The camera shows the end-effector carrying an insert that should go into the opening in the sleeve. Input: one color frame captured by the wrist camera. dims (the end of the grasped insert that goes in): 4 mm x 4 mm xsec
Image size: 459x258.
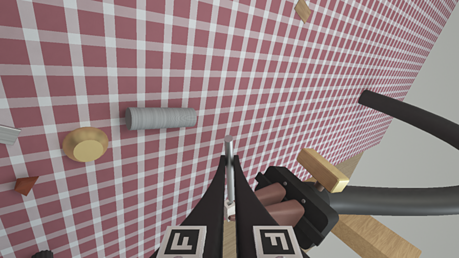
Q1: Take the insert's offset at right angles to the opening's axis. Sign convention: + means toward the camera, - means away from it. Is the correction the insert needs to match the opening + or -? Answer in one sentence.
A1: The correction is -.
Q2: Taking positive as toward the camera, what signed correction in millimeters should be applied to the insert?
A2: -3.8 mm
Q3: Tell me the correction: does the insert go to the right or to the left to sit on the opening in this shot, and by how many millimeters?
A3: To the left, 2.1 millimeters
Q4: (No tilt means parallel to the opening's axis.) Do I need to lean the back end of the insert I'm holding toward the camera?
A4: Yes.
